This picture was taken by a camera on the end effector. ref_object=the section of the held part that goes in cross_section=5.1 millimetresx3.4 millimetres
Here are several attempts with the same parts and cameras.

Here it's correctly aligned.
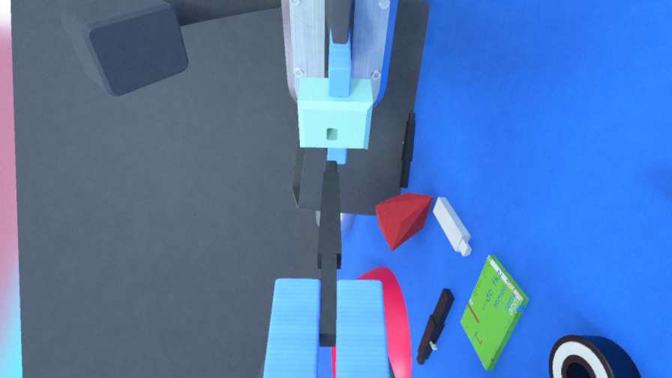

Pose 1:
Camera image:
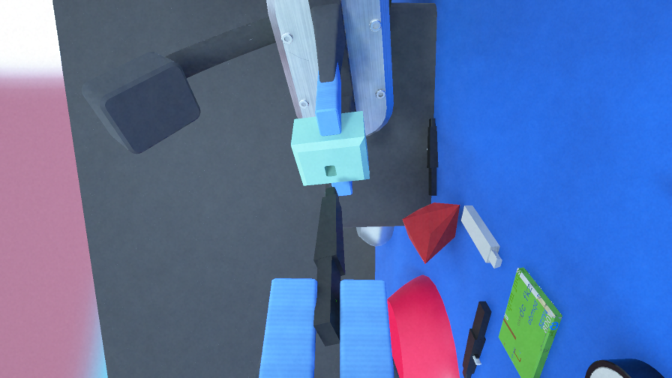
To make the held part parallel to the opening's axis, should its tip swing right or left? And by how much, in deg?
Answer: 1° left
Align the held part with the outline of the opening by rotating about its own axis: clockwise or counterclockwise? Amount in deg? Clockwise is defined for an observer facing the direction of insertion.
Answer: 10° clockwise
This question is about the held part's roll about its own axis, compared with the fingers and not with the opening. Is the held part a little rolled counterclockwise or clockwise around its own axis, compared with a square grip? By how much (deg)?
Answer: 20° counterclockwise
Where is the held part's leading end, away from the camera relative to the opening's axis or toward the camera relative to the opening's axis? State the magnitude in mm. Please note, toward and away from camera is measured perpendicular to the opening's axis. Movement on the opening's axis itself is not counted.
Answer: 1.3 mm away
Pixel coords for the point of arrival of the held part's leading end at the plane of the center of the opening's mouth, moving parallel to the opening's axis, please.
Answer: [332, 173]
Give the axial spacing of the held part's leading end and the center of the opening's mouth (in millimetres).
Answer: 9.2

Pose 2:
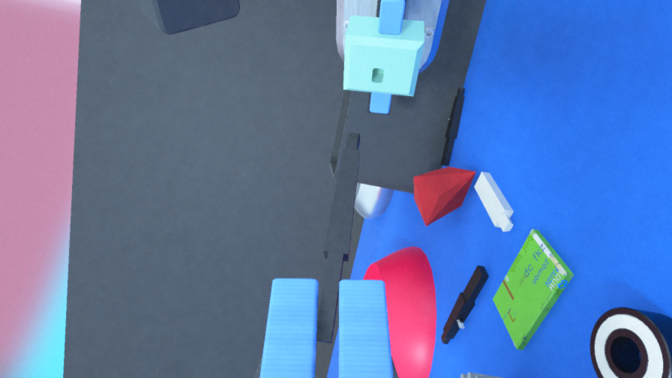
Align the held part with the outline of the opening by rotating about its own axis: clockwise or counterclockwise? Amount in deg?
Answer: 0°
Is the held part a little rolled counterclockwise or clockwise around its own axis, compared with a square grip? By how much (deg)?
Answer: 3° counterclockwise
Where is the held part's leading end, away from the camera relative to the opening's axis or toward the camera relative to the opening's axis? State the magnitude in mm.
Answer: 3.1 mm away
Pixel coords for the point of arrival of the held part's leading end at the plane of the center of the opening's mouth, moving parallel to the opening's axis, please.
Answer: [363, 82]
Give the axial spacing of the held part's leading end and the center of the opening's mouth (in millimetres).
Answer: 28.8
